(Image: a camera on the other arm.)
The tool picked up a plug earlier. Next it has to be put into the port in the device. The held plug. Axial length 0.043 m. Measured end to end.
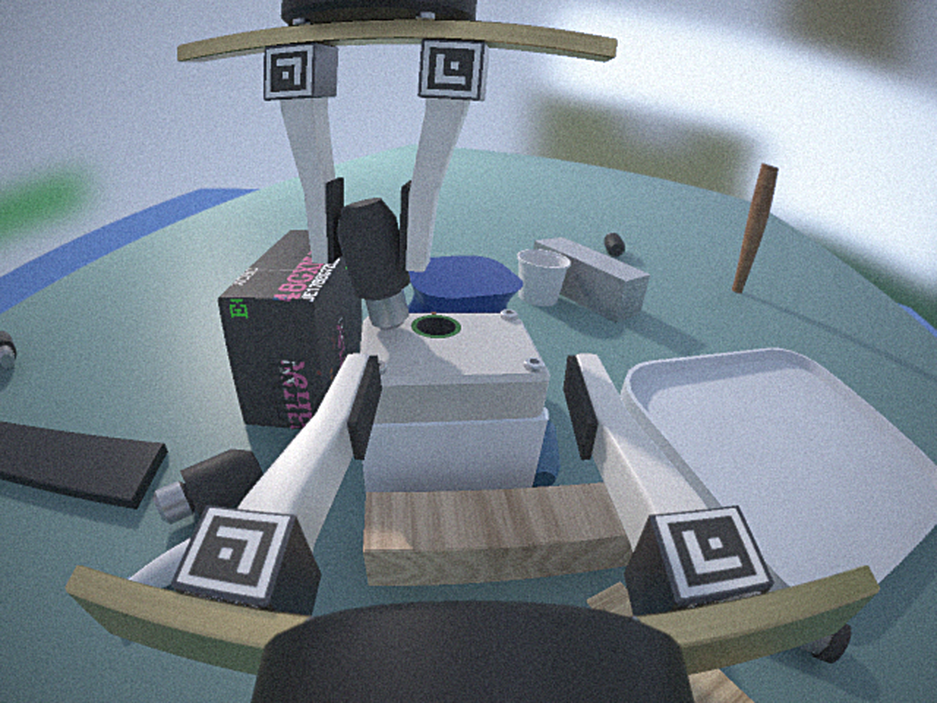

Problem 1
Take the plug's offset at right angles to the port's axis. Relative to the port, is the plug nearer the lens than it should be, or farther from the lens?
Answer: Nearer
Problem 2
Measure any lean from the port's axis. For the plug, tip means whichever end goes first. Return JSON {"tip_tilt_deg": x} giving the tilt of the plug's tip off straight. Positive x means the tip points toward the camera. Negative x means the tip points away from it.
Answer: {"tip_tilt_deg": 3}
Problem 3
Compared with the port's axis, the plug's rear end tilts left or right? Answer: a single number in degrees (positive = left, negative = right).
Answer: 14
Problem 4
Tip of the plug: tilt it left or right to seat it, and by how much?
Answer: Left by 14°
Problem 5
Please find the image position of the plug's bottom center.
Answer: (391, 323)
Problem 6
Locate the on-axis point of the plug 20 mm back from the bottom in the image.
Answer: (377, 270)
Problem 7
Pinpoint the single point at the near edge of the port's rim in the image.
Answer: (436, 335)
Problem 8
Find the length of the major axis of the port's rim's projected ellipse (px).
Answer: 40
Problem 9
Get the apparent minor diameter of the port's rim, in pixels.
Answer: 19
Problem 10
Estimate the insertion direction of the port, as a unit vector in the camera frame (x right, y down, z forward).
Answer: [-0.08, 0.85, 0.53]
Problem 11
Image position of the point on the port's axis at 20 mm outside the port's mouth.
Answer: (438, 273)
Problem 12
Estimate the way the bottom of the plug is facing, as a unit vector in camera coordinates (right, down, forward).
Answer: [0.16, 0.85, 0.50]
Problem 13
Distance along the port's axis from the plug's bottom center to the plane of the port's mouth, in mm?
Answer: 2 mm
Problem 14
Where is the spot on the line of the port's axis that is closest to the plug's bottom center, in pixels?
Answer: (436, 320)
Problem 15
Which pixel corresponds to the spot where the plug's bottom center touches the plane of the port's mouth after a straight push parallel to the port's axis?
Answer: (391, 329)
